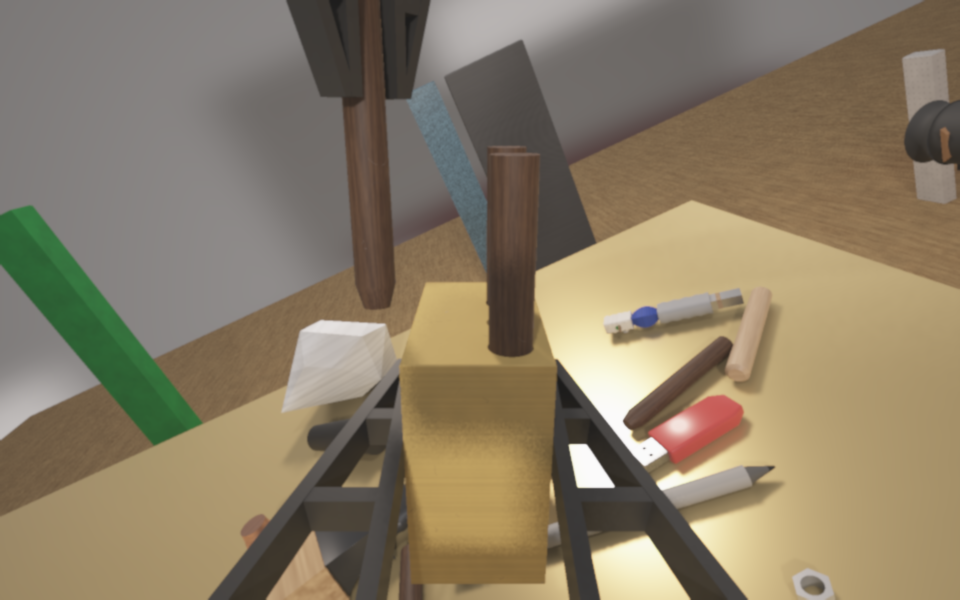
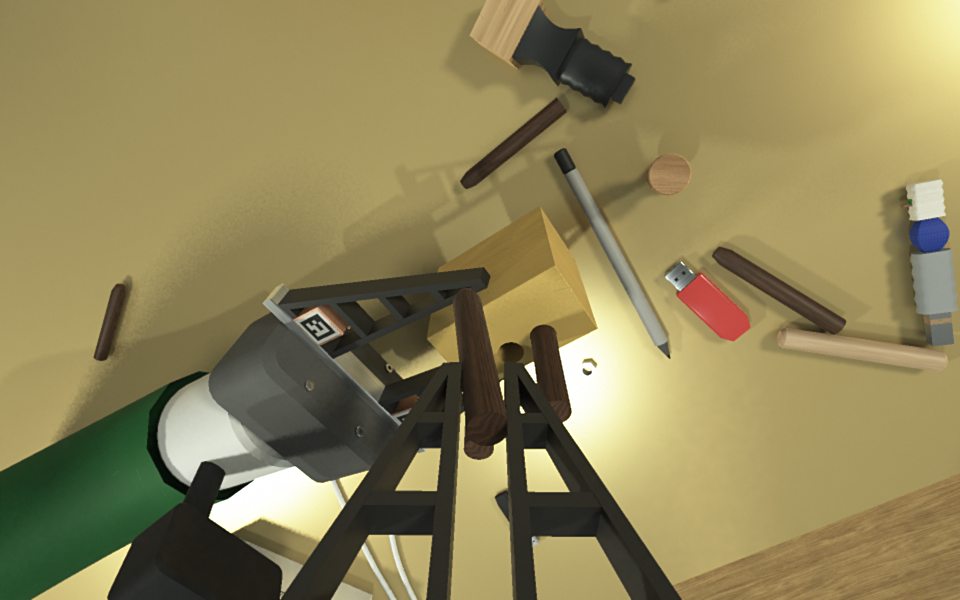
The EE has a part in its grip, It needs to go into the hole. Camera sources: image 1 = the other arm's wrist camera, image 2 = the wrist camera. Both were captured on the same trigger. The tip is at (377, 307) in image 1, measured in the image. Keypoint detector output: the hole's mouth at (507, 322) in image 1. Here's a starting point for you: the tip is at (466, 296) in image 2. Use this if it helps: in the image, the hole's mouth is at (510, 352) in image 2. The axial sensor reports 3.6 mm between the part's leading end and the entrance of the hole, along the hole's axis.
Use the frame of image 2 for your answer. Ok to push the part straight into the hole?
Not yet. Tilt the part's tail end 6° left and 6° away from the camera, pivoting on its tip. Move the part 16.4 mm right and 28.0 mm away from the camera. Then slide it straight in.
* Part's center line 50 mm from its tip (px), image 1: (363, 96)
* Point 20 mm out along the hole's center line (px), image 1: (508, 244)
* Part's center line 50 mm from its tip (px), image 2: (478, 374)
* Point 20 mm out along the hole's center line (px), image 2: (513, 386)
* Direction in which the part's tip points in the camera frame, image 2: [-0.09, -0.41, 0.91]
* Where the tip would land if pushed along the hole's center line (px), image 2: (466, 291)
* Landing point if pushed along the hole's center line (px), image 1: (378, 320)
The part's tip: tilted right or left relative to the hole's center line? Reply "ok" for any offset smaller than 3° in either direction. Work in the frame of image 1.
ok
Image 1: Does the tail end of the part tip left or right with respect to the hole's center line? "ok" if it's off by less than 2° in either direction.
ok
